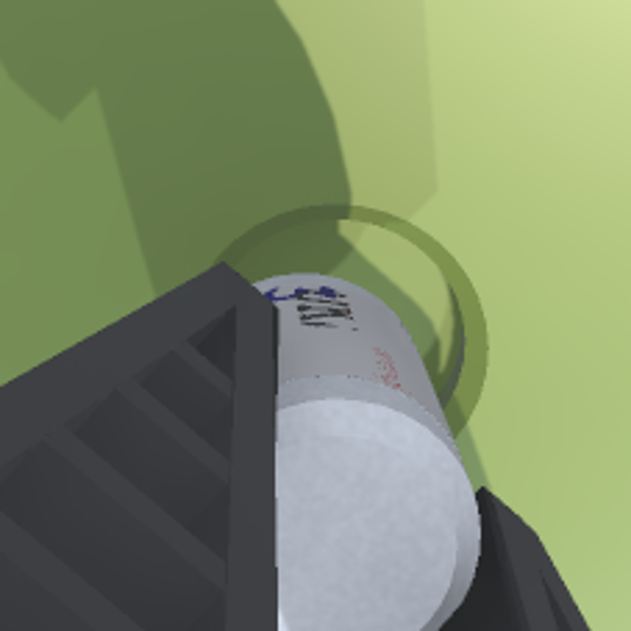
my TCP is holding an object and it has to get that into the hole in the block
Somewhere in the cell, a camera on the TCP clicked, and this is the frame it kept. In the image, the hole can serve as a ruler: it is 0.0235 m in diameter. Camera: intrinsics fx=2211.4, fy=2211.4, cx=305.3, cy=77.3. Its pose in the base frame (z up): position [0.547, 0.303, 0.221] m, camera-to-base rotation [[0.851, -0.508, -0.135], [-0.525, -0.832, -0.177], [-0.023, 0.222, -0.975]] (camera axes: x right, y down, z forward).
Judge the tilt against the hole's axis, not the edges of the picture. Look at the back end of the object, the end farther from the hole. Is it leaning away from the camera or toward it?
Toward it
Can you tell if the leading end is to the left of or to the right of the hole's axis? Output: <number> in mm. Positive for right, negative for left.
-3.1
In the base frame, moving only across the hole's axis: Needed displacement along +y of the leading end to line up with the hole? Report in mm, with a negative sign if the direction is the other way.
-1.5
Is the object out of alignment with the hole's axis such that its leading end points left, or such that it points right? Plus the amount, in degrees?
left, 6 degrees
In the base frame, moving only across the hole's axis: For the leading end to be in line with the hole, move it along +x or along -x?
+x
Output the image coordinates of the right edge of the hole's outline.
[465, 357]
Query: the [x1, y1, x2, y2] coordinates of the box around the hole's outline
[206, 226, 465, 471]
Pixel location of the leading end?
[299, 385]
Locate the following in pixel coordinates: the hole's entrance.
[336, 350]
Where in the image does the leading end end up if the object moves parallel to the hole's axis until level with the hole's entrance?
[301, 352]
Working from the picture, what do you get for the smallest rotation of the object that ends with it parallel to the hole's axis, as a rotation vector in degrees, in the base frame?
[-2, -6, 0]
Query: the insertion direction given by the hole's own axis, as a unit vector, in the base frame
[0.00, 0.00, -1.00]
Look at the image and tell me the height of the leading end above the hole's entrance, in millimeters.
8.4 mm
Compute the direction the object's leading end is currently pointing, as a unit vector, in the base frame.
[-0.10, 0.03, -0.99]
